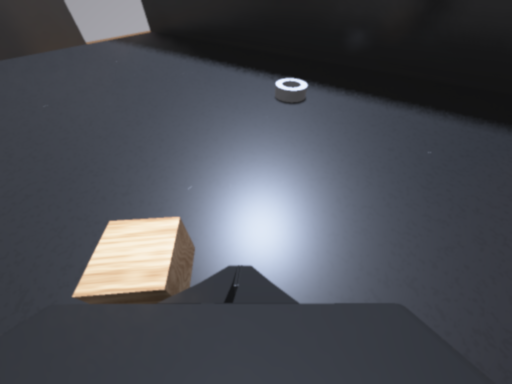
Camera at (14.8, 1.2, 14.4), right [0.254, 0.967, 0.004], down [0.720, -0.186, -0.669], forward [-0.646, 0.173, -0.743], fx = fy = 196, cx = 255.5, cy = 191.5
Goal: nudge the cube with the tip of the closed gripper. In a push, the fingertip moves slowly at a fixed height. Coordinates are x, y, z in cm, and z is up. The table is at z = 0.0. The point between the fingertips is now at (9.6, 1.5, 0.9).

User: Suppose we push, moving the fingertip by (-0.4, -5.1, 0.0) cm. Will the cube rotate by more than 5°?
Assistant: Yes.
